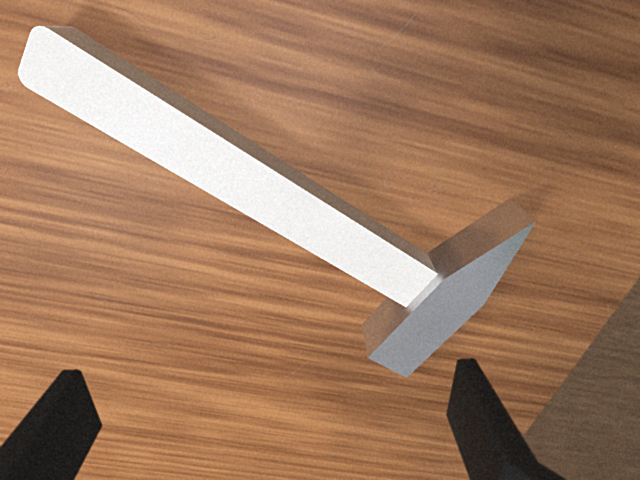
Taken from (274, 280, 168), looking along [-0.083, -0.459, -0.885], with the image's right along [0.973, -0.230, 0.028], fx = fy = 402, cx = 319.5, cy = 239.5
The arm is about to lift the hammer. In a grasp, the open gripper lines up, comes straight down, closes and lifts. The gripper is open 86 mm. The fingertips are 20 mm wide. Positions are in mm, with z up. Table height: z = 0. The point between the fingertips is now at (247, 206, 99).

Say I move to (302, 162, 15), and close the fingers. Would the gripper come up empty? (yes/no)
no
